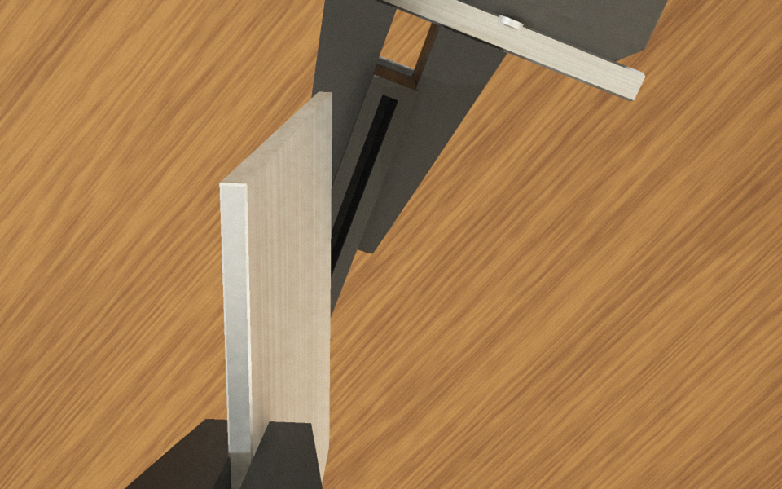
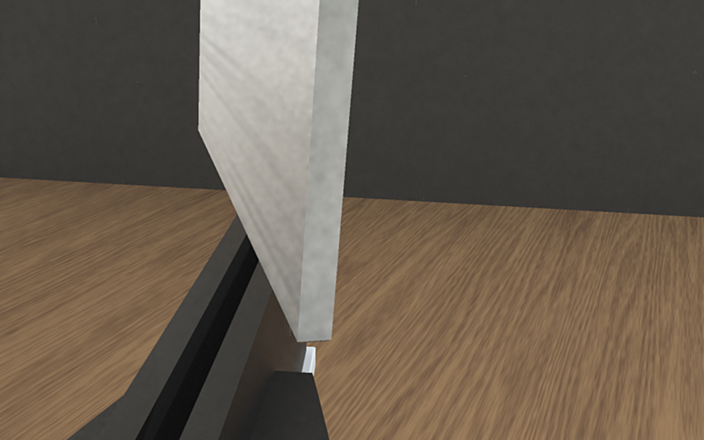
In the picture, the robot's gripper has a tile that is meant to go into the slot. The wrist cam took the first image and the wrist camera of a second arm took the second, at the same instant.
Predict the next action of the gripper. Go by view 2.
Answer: Tilt the tile's rear end 2° left, pivoting on its leading end. Twist it 19° clockwise, as seen from its rear end. Then guide it straight in.
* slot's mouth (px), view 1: [327, 265]
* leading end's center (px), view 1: [324, 280]
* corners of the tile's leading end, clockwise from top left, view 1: [318, 95], [332, 95], [329, 442], [317, 442]
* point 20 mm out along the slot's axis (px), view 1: [320, 302]
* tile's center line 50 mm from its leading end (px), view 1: [281, 412]
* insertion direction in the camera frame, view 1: [-0.02, -0.29, 0.96]
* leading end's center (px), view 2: [238, 195]
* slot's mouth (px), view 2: [240, 271]
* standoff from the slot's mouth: 9.2 mm
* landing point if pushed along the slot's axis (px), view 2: [239, 272]
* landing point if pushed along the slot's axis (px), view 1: [327, 264]
